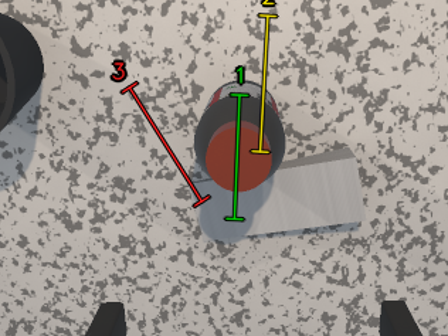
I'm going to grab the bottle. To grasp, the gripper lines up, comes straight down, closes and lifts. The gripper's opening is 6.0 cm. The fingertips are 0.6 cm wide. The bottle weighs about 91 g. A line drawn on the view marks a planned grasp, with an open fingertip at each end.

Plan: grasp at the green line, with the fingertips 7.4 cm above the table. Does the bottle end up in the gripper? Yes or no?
Yes
